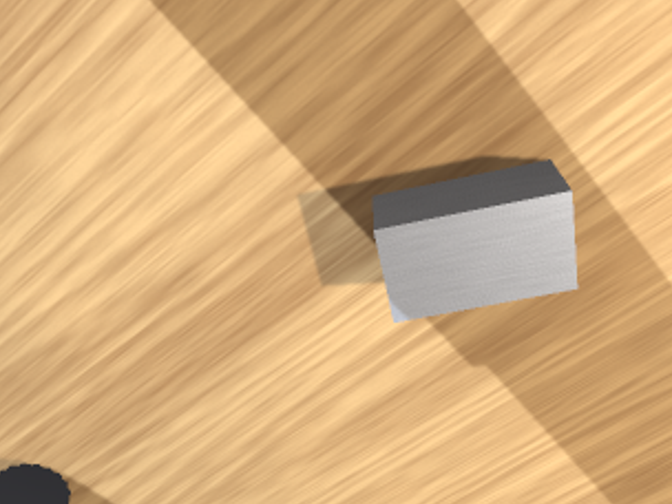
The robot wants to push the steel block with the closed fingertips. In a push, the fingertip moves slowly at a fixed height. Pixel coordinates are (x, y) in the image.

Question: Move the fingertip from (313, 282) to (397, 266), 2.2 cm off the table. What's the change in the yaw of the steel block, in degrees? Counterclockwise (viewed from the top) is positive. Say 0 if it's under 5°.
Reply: 0
